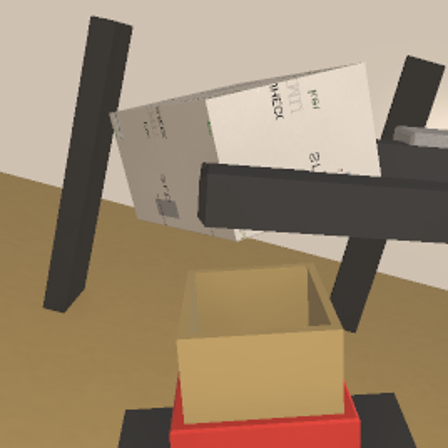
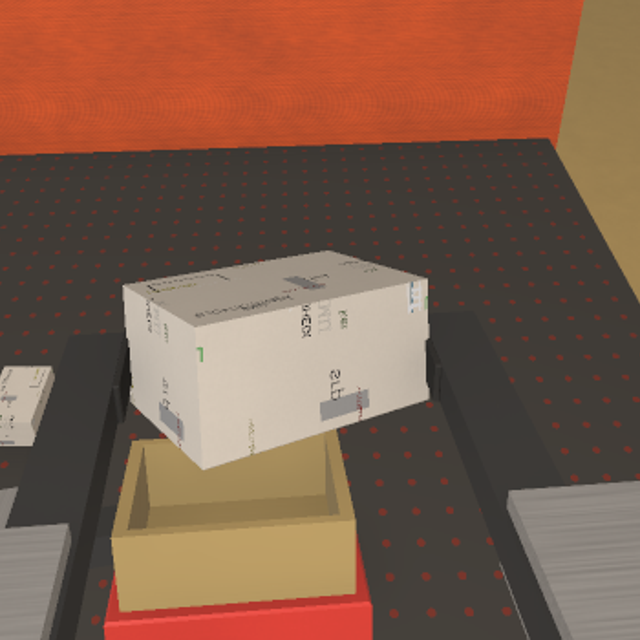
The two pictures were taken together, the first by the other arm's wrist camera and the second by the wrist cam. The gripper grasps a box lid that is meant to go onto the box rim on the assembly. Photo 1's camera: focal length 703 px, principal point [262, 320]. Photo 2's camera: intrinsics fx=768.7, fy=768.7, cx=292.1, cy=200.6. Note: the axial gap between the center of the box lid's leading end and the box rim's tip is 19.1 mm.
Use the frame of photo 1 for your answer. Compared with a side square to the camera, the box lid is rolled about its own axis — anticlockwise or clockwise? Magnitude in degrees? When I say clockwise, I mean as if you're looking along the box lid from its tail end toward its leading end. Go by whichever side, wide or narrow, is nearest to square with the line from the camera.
28° anticlockwise

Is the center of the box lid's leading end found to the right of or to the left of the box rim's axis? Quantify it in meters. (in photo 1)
0.000 m

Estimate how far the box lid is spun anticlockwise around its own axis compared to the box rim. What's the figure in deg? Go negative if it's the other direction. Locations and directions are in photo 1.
28

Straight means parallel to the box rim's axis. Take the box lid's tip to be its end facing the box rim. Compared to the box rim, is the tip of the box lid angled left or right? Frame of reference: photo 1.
Right.

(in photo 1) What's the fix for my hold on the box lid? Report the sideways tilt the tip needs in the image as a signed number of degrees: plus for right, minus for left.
-9°

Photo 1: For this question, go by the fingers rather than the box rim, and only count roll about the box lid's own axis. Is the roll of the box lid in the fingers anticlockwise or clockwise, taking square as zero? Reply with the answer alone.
anticlockwise

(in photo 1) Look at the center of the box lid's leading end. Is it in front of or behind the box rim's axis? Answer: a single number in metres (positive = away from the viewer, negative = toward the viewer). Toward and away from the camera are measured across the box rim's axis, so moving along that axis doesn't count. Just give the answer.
0.011

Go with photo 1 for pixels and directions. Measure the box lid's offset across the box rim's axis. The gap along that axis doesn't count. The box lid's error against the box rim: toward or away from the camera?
Away

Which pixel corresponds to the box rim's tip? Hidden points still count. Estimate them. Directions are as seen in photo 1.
[254, 295]

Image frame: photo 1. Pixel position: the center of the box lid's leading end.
[249, 207]

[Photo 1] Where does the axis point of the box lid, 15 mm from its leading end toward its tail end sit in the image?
[236, 144]

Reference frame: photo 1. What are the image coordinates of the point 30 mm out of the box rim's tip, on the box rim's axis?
[248, 167]

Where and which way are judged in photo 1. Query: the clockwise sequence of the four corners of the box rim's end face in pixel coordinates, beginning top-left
[188, 270], [313, 262], [343, 329], [176, 339]

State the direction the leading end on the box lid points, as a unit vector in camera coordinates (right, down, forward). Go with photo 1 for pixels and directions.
[0.20, 0.92, 0.34]

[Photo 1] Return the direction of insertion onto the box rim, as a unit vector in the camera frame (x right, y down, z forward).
[0.05, 0.94, 0.35]

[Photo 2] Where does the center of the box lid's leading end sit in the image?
[278, 401]

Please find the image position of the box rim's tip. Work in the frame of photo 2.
[234, 477]

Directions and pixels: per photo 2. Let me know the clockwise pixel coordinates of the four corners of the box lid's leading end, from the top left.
[130, 403], [331, 353], [428, 400], [202, 471]

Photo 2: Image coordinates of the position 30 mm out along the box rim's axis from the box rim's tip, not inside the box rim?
[227, 360]

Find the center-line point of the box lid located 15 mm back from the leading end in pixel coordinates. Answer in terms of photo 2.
[275, 337]

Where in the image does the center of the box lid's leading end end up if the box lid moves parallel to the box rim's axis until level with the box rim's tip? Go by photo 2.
[281, 474]

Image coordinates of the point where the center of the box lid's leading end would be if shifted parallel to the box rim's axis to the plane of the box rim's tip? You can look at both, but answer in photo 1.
[253, 282]
